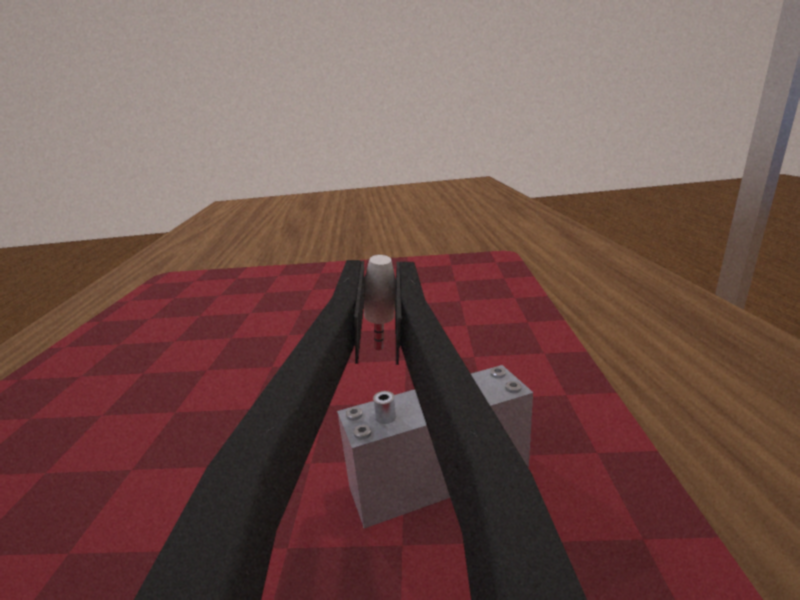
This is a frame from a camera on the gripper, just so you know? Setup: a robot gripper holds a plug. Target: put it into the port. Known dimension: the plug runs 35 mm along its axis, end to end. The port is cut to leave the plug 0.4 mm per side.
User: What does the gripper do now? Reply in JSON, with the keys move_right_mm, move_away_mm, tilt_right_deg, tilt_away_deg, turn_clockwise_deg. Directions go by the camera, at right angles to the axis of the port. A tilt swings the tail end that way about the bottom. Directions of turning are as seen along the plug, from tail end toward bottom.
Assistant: {"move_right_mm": 0.0, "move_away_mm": 0.0, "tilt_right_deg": -6, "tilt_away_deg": 8, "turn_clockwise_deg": 0}
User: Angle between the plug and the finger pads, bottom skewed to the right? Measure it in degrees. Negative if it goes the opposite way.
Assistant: 0
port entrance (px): [383, 397]
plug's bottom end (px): [378, 348]
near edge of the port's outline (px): [384, 400]
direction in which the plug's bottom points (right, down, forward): [-0.04, 0.85, 0.52]
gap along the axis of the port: 21 mm
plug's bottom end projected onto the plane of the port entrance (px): [383, 397]
